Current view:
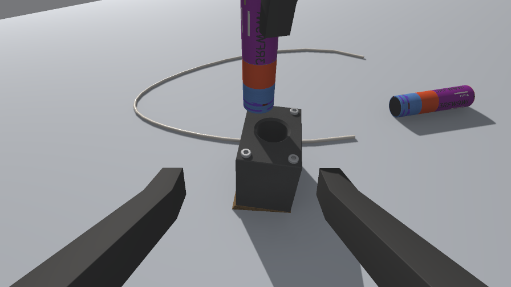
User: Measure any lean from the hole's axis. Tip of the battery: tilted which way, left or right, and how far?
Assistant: 2.3° to the right
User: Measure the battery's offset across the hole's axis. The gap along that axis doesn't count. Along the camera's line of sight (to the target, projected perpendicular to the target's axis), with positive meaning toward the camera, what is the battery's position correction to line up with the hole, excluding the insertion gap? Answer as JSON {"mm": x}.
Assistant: {"mm": 12}
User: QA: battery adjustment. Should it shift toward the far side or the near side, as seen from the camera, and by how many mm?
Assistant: Near side, 12 mm
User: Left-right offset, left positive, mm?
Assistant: 11 mm
